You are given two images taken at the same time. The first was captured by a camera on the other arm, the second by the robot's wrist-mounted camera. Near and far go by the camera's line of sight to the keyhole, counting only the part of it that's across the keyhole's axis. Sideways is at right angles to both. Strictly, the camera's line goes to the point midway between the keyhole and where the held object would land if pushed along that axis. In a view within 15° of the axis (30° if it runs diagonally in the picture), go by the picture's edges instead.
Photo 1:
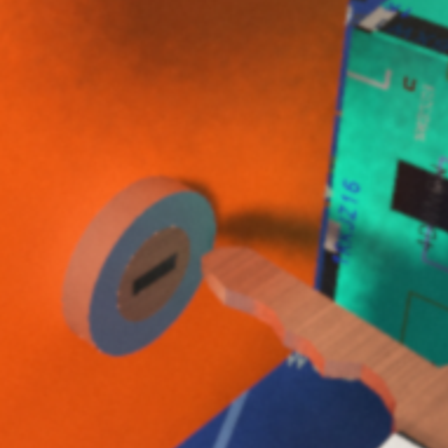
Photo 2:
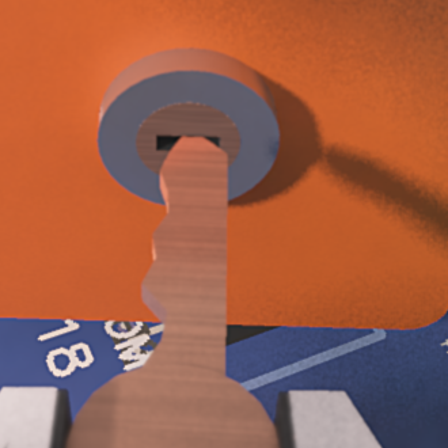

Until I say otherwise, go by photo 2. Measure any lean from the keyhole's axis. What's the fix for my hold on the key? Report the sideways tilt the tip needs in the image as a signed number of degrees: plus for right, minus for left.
-3°
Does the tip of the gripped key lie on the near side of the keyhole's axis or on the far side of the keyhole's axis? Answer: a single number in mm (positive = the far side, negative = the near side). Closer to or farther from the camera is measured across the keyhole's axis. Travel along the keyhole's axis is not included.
-8.0
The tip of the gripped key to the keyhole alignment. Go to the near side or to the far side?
far side
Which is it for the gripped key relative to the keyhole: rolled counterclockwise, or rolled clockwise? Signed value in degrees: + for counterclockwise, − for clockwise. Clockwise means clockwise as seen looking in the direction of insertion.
2
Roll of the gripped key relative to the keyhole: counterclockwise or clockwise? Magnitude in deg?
counterclockwise, 2 degrees
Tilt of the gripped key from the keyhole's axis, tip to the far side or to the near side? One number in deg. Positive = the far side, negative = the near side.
1
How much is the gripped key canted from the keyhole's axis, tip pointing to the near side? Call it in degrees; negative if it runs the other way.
-1
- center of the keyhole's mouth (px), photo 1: (154, 274)
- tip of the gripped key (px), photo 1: (208, 260)
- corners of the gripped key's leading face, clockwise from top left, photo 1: (202, 256), (216, 247), (215, 263), (201, 272)
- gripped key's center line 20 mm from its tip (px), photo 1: (323, 335)
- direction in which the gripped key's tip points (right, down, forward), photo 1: [-0.72, -0.41, 0.56]
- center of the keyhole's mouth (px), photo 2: (188, 143)
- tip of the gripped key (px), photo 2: (192, 145)
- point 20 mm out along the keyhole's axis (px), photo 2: (189, 251)
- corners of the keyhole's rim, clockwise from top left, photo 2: (156, 134), (220, 136), (219, 152), (155, 150)
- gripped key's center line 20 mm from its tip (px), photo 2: (185, 266)
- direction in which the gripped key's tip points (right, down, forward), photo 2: [0.07, -0.62, 0.78]
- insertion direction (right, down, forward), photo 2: [0.02, -0.63, 0.77]
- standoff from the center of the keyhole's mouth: 9.5 mm
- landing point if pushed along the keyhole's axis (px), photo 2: (191, 99)
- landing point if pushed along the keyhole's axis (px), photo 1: (156, 228)
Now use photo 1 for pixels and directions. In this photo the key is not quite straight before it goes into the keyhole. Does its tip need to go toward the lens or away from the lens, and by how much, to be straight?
Toward the lens, 3°
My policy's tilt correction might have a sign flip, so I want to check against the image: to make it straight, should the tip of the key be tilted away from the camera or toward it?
The tip should be tilted toward the camera.
